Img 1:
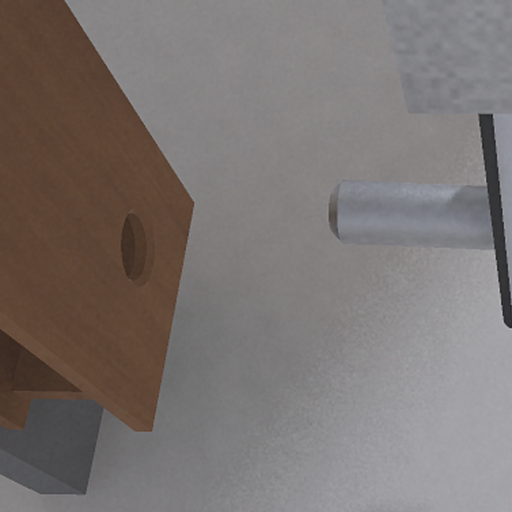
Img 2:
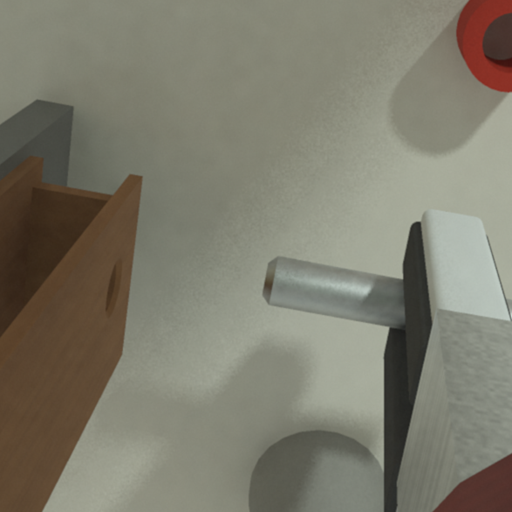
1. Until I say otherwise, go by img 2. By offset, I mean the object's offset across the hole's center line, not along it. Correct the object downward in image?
Yes

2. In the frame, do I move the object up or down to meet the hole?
down

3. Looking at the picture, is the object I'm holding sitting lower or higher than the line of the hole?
higher

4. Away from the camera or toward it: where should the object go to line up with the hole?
Away from it
